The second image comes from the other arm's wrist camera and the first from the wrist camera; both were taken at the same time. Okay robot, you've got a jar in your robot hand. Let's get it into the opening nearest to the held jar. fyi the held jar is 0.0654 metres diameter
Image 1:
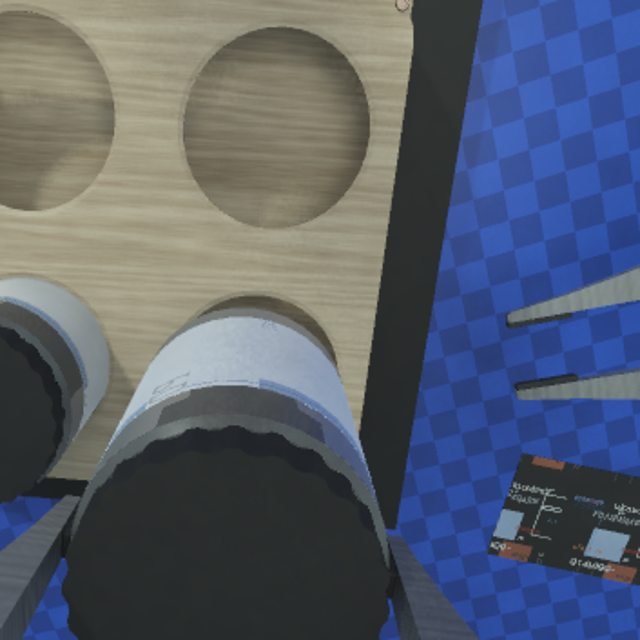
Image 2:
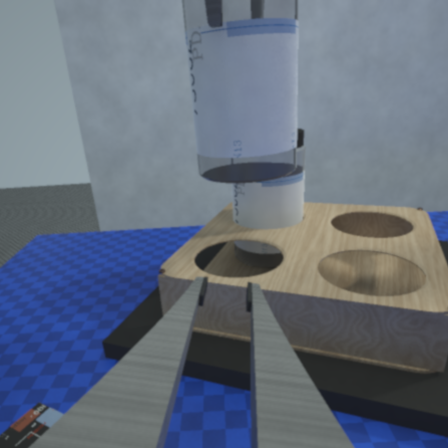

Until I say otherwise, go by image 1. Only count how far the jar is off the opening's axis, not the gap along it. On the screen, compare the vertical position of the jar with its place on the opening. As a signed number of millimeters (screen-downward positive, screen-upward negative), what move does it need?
+8 mm
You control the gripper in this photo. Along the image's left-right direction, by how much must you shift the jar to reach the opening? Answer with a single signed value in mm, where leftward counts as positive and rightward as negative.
-3 mm
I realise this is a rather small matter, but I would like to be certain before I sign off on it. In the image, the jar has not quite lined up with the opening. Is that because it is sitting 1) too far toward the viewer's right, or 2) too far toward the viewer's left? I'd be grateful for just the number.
2
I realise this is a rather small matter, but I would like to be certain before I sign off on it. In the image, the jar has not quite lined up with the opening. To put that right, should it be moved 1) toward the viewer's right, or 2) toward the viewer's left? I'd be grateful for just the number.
1
